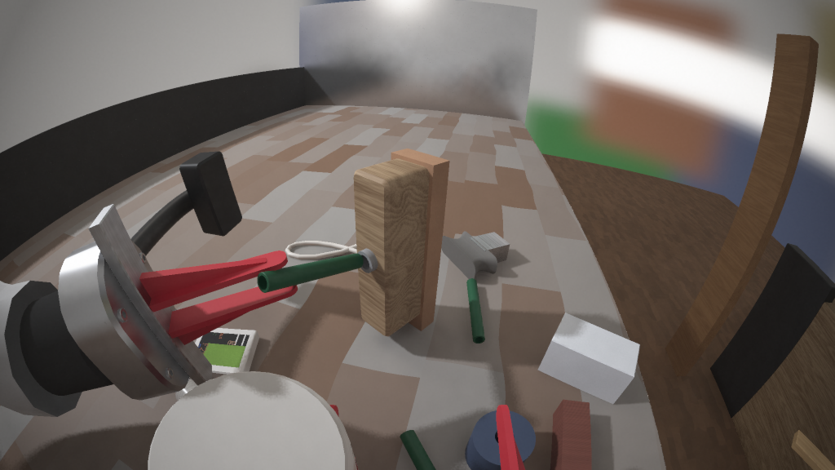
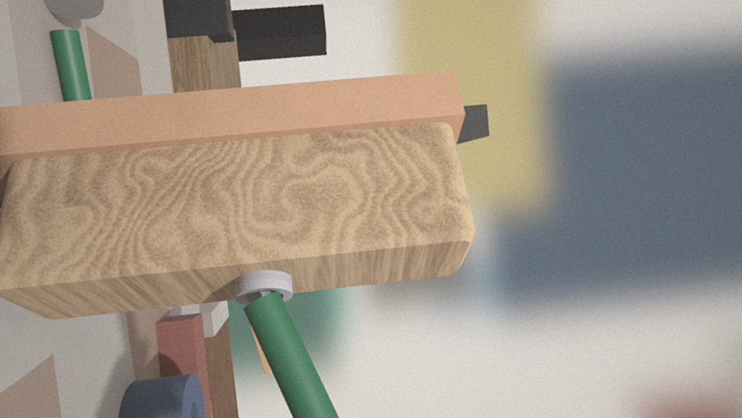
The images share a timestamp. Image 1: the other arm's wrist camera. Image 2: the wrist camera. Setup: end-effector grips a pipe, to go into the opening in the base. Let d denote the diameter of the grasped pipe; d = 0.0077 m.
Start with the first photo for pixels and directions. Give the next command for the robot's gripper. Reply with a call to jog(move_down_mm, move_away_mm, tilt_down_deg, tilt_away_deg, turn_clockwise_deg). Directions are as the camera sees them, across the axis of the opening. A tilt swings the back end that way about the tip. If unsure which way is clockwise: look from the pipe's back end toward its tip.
jog(2.2, -2.6, 8, 23, 0)
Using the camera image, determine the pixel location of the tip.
[357, 260]
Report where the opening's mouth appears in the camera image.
[364, 262]
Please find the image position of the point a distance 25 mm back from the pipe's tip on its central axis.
[323, 268]
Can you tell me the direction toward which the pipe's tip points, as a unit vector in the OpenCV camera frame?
[0.45, -0.08, 0.89]
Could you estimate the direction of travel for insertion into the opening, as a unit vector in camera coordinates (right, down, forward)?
[0.67, -0.35, 0.66]
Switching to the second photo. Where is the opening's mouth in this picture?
[264, 297]
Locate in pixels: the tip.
[261, 300]
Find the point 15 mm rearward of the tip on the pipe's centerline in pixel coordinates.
[294, 370]
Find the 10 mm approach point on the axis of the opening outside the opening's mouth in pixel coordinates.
[265, 346]
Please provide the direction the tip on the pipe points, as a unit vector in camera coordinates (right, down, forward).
[-0.46, -0.86, 0.21]
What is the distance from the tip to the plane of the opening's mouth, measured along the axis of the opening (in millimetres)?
2 mm
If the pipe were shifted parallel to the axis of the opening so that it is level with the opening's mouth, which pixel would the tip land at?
[261, 292]
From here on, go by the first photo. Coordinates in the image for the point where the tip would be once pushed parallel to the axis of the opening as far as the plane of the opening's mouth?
[359, 259]
